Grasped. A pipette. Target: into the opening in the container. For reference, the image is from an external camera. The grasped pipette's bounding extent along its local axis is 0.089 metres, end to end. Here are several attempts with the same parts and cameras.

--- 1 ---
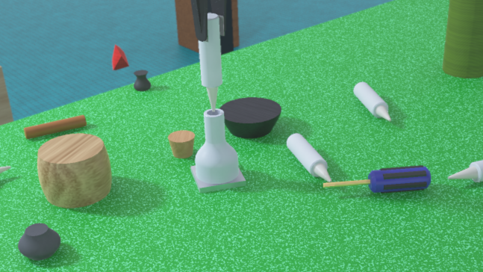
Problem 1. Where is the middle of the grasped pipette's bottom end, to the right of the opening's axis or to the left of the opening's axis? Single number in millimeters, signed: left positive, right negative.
0.0

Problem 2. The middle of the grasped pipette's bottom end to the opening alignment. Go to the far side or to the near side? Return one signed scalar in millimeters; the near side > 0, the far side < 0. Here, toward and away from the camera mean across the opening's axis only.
0.0

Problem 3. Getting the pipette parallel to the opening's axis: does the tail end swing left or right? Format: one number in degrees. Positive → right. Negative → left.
0

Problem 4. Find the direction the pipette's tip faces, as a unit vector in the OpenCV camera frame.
[0.06, 0.86, 0.51]

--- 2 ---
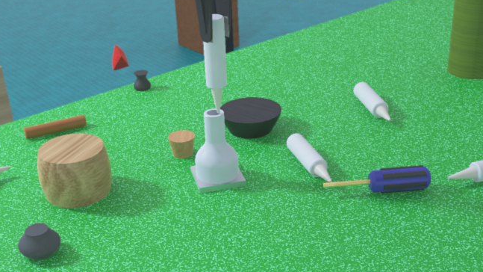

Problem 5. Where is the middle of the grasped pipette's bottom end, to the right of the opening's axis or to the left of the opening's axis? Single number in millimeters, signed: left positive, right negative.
-4.2

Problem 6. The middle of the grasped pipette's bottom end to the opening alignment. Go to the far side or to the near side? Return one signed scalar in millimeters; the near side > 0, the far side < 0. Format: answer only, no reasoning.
-2.9

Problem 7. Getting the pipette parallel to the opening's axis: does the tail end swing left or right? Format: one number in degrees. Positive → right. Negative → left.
0

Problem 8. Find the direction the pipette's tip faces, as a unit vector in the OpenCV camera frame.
[0.06, 0.86, 0.51]

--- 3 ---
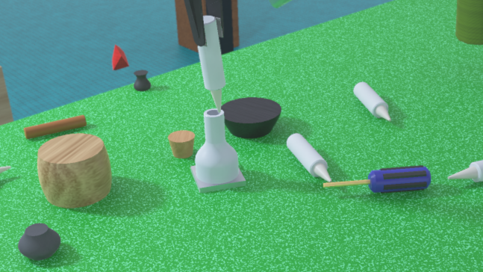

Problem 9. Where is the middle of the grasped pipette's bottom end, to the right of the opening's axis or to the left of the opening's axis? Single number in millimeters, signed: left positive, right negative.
-5.4

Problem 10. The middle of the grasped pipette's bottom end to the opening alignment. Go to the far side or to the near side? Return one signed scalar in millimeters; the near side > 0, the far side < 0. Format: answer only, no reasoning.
-7.7

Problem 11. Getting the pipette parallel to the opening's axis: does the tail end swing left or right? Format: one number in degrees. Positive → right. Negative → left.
5

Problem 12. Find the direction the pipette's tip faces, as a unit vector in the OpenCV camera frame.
[0.15, 0.80, 0.58]

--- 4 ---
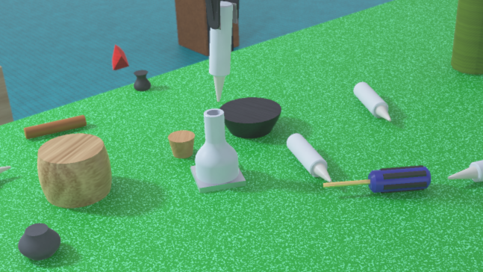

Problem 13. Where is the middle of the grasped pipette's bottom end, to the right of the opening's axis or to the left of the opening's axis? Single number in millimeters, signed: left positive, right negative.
-4.9

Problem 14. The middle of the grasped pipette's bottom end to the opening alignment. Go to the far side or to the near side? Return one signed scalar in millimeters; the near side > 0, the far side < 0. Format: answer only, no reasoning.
1.2

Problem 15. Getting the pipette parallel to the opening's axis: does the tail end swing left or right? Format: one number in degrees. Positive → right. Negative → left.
-5

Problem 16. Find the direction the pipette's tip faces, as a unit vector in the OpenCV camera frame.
[-0.03, 0.88, 0.48]

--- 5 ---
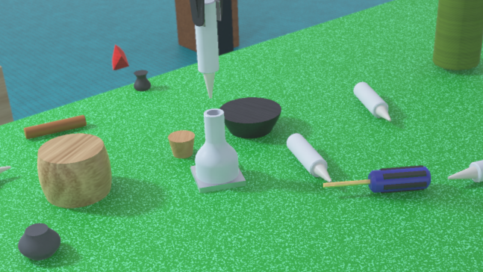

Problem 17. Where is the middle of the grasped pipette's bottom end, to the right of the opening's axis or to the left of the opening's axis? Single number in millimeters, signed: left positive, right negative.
2.1

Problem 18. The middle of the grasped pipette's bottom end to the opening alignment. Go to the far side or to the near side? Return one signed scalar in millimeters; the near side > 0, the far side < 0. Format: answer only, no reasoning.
1.3

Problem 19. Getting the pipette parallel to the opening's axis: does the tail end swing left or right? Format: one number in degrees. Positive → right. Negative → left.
0

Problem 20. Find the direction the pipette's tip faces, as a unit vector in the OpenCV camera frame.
[0.06, 0.86, 0.51]

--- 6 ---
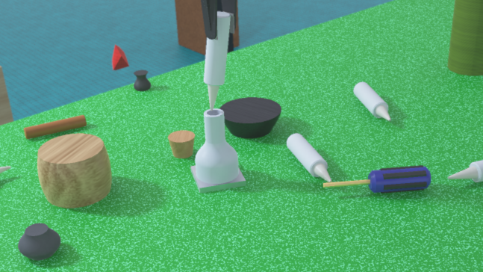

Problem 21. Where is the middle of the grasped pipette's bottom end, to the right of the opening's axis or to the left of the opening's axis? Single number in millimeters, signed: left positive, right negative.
1.9

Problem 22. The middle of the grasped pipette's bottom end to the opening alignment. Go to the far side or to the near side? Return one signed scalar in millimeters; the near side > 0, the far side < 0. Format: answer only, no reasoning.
2.3

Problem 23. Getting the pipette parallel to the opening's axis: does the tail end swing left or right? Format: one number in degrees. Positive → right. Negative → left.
-8

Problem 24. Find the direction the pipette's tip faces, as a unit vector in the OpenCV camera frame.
[-0.08, 0.88, 0.47]
